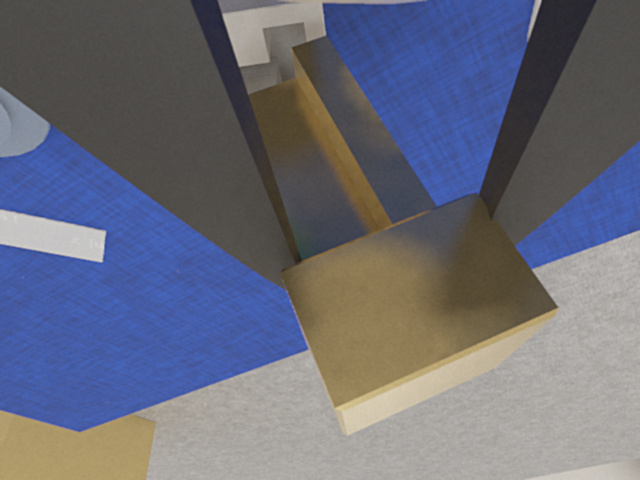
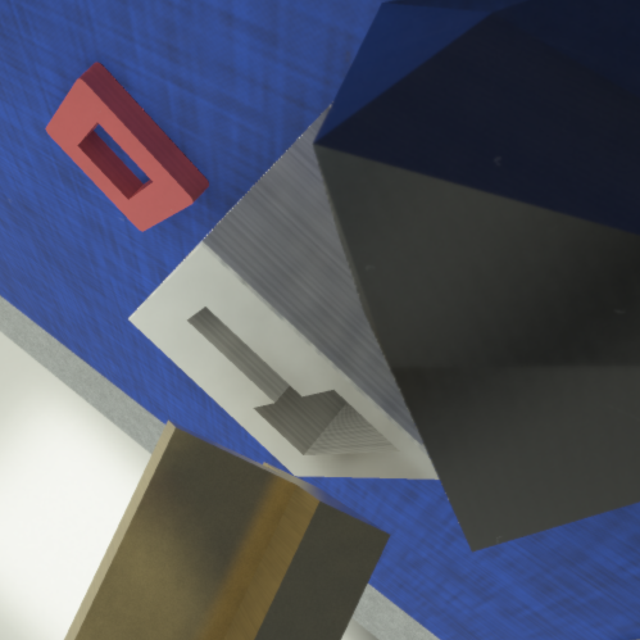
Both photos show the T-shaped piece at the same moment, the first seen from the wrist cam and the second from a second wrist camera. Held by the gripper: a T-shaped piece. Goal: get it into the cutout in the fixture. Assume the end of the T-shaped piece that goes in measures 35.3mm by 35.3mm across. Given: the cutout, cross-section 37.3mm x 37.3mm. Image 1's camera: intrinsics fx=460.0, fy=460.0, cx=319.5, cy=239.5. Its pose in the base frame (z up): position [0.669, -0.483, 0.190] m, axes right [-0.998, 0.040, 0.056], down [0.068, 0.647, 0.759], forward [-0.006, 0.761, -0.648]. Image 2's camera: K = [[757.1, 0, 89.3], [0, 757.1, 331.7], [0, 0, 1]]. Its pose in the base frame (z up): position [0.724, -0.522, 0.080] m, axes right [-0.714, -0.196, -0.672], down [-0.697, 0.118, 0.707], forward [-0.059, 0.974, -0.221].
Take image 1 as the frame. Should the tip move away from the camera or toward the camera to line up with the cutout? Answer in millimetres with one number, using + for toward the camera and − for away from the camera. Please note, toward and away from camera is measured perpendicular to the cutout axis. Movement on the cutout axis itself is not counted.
-2.3
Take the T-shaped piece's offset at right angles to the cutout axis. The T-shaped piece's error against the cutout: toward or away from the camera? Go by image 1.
Toward
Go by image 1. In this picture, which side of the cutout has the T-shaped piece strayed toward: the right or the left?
It has strayed toward the right.
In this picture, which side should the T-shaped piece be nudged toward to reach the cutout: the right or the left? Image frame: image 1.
It should be nudged toward the left.
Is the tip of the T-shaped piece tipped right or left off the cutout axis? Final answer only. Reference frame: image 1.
Left
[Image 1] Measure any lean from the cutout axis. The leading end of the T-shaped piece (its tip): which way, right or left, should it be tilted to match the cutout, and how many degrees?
Right, 20°
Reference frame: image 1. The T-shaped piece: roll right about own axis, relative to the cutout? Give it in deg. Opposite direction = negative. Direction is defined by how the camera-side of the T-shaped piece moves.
0
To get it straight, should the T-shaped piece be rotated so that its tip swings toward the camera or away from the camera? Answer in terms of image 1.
Away from the camera
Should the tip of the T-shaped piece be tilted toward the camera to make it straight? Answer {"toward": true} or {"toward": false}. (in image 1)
{"toward": false}
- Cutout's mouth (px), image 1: (261, 79)
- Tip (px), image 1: (283, 94)
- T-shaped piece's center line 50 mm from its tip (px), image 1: (340, 204)
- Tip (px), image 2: (261, 465)
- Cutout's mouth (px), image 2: (270, 383)
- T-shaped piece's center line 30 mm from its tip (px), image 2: (188, 618)
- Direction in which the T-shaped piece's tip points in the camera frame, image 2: [0.43, -0.90, 0.01]
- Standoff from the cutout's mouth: 12.6 mm
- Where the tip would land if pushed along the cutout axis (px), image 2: (304, 414)
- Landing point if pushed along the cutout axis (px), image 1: (283, 75)
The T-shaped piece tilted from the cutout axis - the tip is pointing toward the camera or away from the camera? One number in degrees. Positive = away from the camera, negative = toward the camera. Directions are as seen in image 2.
-17
